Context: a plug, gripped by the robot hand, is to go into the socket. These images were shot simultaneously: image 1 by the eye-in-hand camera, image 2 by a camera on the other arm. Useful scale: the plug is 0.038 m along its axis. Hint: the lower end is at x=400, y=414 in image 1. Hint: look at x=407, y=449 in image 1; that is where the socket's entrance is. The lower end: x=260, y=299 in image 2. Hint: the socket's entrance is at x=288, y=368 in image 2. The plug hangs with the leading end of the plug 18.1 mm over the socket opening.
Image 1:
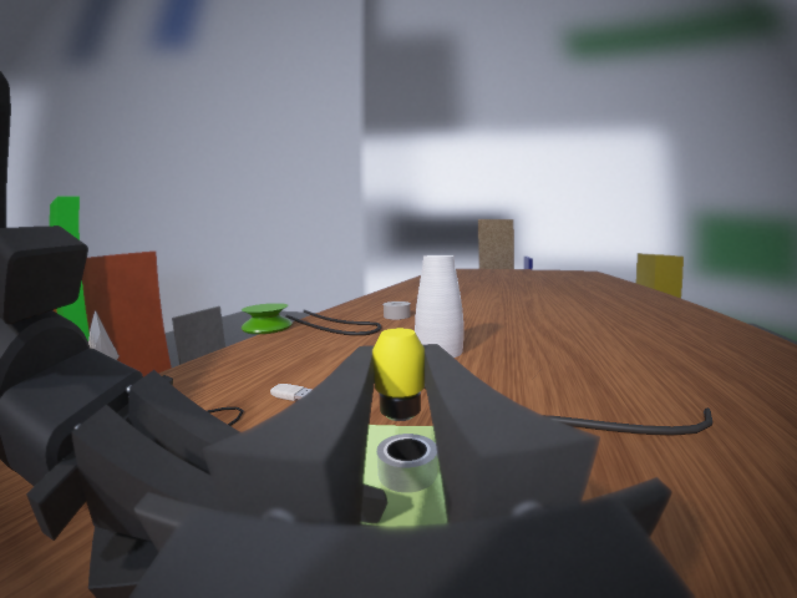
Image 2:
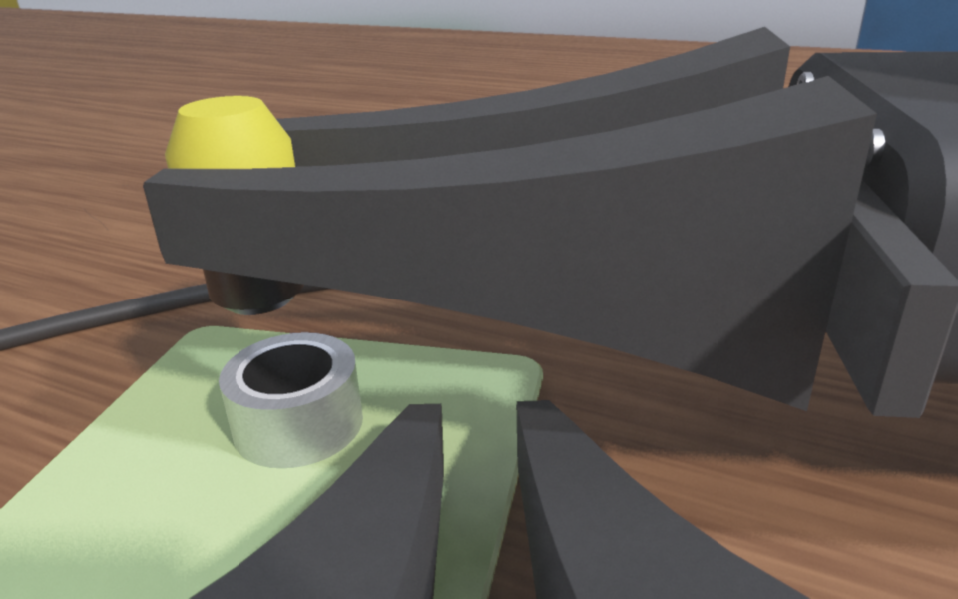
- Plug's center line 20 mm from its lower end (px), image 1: x=399, y=373
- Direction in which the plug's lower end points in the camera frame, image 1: [0.03, 0.99, 0.16]
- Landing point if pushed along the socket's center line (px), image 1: x=401, y=447
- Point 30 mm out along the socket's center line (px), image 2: x=263, y=238
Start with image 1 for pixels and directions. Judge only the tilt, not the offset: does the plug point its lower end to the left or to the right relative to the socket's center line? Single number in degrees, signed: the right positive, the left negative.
0
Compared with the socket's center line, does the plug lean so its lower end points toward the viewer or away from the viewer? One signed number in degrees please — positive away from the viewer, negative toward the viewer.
0
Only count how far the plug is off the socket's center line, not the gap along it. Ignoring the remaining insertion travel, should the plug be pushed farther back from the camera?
No.
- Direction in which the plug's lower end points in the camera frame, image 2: [0.03, 0.87, 0.49]
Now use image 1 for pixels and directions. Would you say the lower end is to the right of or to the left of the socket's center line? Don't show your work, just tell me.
Left
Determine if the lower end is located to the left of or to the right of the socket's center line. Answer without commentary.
Left
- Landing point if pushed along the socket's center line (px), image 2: x=275, y=374
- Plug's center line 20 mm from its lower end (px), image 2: x=240, y=203
